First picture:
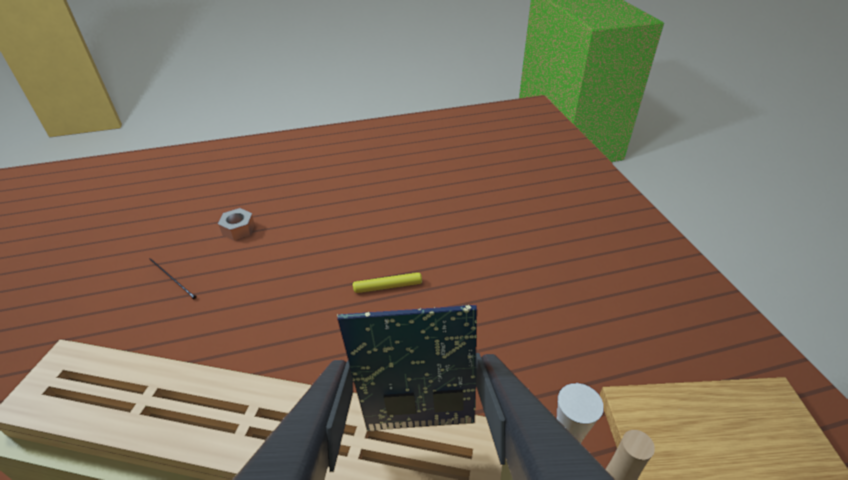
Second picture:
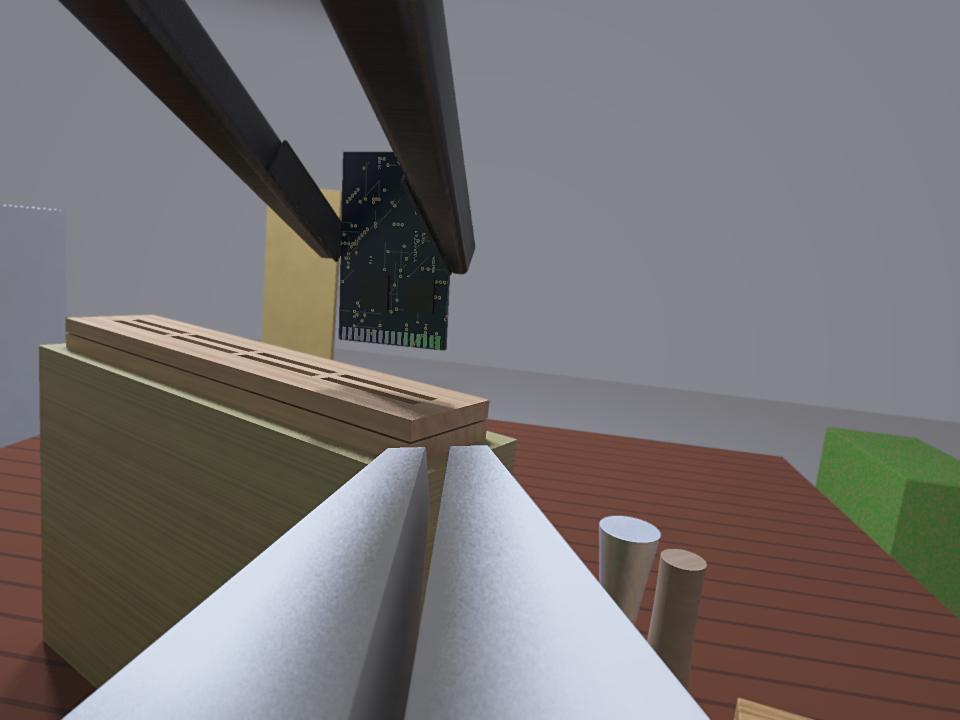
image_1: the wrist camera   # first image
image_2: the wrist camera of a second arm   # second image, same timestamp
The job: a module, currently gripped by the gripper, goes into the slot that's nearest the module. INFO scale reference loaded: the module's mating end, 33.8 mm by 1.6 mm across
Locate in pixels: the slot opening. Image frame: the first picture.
(418, 443)
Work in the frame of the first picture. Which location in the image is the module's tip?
(420, 425)
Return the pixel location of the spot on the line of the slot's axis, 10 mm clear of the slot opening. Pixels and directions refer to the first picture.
(417, 428)
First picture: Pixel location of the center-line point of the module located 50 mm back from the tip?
(408, 321)
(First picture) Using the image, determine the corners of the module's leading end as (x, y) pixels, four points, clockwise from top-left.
(366, 426), (474, 419), (475, 423), (366, 431)
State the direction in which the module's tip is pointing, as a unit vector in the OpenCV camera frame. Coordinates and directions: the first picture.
[0.06, 0.75, 0.66]
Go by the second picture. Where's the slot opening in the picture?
(385, 386)
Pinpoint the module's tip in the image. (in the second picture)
(391, 344)
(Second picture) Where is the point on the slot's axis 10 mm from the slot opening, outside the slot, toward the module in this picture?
(388, 353)
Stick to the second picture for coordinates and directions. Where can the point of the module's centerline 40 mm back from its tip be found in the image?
(396, 202)
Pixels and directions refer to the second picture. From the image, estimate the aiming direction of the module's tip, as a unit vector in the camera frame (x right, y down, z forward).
[-0.05, 0.99, 0.14]
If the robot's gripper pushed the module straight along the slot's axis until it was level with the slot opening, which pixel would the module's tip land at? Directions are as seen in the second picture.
(387, 387)
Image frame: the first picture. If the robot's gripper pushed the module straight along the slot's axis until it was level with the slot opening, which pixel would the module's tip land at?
(421, 444)
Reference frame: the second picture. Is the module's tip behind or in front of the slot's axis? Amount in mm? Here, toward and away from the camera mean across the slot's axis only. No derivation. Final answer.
in front, 0.9 mm
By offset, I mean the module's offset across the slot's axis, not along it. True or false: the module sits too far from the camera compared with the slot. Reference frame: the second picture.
False
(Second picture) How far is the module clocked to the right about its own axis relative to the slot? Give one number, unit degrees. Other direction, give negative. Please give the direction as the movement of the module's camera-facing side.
14
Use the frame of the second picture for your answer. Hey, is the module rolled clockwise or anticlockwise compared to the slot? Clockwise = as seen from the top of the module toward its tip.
anticlockwise
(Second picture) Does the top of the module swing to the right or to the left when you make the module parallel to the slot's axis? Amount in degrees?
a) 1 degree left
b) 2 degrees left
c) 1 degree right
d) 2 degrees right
d
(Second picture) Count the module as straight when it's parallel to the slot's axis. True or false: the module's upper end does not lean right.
true
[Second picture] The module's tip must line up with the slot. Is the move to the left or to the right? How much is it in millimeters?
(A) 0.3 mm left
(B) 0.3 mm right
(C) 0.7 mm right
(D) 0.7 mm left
D
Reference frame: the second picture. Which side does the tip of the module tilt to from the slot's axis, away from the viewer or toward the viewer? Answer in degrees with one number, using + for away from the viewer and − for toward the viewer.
-2
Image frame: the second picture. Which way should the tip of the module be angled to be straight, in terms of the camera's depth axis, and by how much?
Away from the camera, 2°
